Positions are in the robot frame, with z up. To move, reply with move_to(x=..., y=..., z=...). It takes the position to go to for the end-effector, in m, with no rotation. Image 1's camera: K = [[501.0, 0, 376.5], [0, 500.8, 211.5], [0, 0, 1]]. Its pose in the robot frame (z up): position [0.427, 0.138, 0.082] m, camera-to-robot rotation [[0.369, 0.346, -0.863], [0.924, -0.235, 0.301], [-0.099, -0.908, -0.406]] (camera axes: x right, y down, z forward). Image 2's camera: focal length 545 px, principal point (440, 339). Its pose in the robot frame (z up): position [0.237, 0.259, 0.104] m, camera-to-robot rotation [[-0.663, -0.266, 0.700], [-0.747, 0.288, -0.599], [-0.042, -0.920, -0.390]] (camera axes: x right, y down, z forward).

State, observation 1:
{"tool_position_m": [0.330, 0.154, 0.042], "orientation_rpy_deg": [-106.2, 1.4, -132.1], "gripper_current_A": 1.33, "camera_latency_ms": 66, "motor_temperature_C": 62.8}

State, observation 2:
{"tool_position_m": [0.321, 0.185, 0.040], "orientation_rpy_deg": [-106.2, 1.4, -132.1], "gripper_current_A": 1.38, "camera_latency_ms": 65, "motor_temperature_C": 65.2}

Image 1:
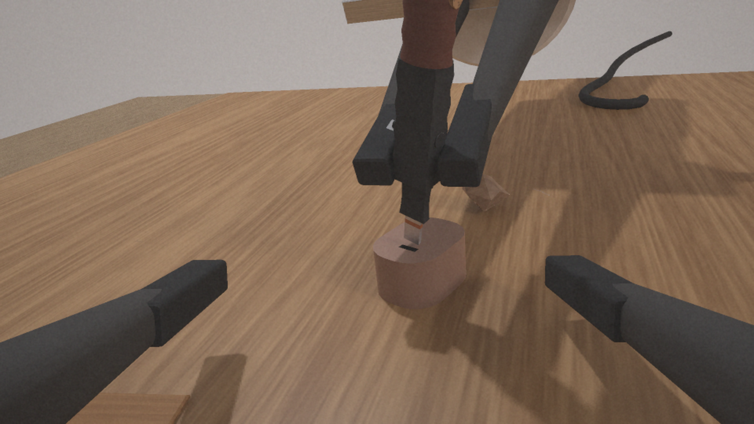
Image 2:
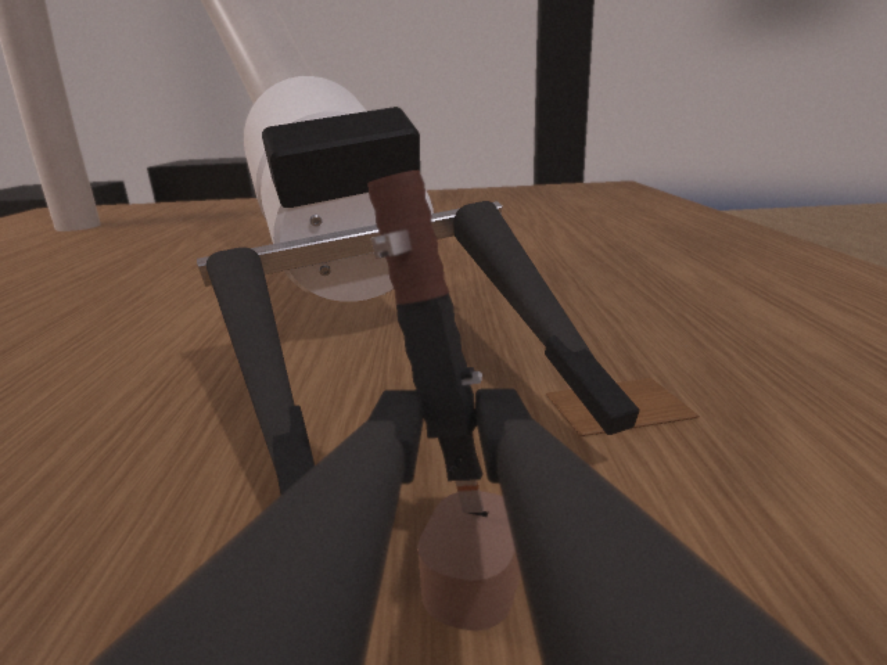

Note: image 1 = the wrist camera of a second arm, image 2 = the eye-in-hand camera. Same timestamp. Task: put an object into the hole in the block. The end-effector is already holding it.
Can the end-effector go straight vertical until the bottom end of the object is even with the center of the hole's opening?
move_to(x=0.321, y=0.185, z=0.038)
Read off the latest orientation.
[-106.2, 1.4, -132.1]
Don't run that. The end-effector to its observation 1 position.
move_to(x=0.330, y=0.154, z=0.042)
